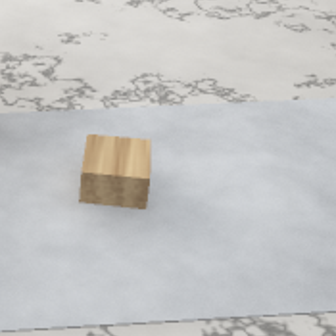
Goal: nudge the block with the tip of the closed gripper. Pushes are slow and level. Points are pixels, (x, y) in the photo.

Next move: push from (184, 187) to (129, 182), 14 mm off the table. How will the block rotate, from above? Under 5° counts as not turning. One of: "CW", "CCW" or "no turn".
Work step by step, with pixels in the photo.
In the photo, it goes mostly left.
The center of mass is at (115, 170). Projected to the push's height, it's at (116, 164).
The push's line passes below the center of mass.
Pushing left, below the center of mass, turns it clockwise.
Answer: CW
